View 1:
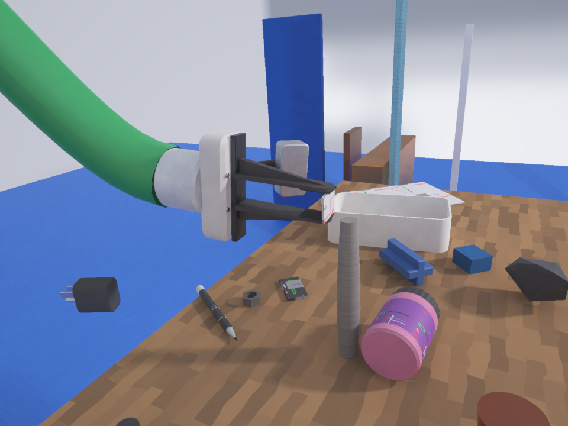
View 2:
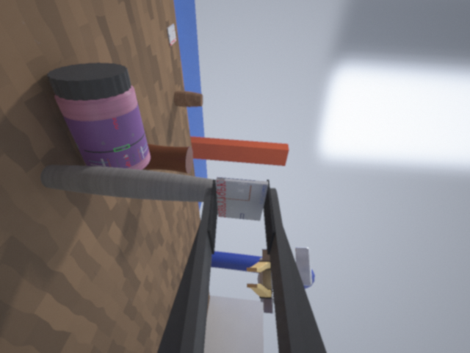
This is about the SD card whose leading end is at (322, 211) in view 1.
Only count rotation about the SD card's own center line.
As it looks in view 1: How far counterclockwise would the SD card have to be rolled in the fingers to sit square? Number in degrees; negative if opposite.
-4
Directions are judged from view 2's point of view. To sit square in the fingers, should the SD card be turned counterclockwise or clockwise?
counterclockwise
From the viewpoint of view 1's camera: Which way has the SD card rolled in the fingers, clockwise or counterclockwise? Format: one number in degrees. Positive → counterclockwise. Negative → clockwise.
+4
